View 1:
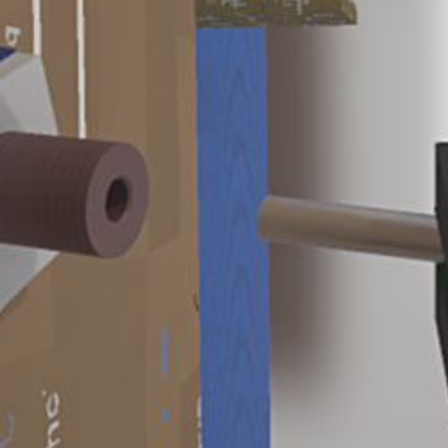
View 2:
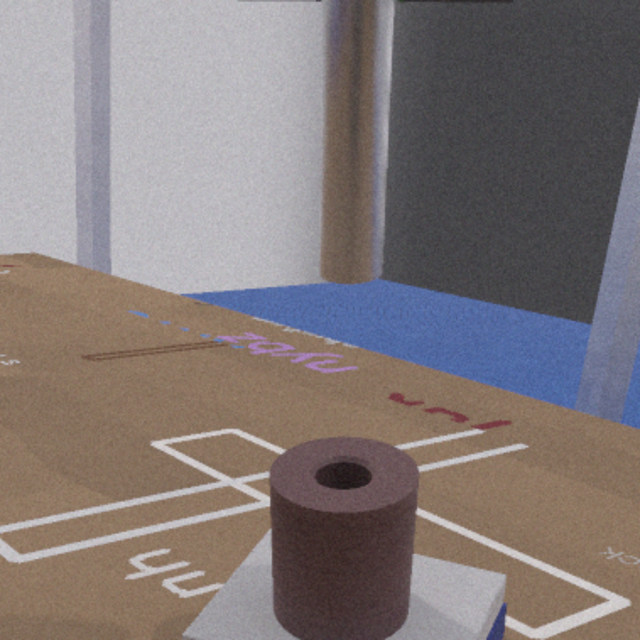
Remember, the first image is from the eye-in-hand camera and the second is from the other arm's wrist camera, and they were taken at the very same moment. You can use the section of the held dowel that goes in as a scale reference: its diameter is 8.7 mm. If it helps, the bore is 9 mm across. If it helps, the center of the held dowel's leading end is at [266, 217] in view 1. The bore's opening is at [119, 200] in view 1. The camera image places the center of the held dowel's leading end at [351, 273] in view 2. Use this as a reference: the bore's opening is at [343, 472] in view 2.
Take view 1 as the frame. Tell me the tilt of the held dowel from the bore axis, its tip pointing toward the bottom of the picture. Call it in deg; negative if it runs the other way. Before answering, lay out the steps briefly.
Tip at [266, 217]
30 mm back along its center line: [417, 236]
If it were straight, that would be at [417, 236]
The difference has a component of 0.1 px toward the bottom of the picture
At about 5.47 px/mm, that's 0.1 / 5.47 = 0.0 mm
Its back end leans asin(0.0 / 30) = 0° that way
Answer: 0
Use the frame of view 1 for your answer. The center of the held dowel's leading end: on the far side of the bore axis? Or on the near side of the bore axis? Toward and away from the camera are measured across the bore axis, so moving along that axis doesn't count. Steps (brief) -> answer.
View 1: tip at [266, 217], bore at [119, 200]
View 2: tip at [351, 273], bore at [343, 472]
Let g be the gap along the axis, d the offset away from view 1's camera, and s the offset downward in view 1
s ≈ -0.3 mm
In view 1 it looks 27.7 mm out along the axis: 0.86 g + 0.51 d = 27.7
In view 2 it looks 0.3 mm across the axis (right is positive): 0.82 d + 0.57 s = 0.3
Solving: g = 31.9 mm, d = 0.6 mm
Answer: Far side
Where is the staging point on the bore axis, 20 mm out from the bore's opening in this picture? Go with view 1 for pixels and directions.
[209, 212]
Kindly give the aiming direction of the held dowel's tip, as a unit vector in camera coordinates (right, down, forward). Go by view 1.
[-0.95, -0.09, 0.29]
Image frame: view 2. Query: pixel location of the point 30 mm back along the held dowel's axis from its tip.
[357, 29]
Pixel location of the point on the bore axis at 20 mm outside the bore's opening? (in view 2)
[346, 354]
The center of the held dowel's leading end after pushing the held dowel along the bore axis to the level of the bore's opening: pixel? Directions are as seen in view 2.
[345, 470]
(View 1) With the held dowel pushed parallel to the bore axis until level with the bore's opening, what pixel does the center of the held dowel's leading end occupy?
[121, 199]
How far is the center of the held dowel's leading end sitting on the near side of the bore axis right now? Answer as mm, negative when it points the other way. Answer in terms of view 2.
-0.6
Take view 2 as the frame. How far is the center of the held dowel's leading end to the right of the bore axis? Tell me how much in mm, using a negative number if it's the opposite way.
0.3
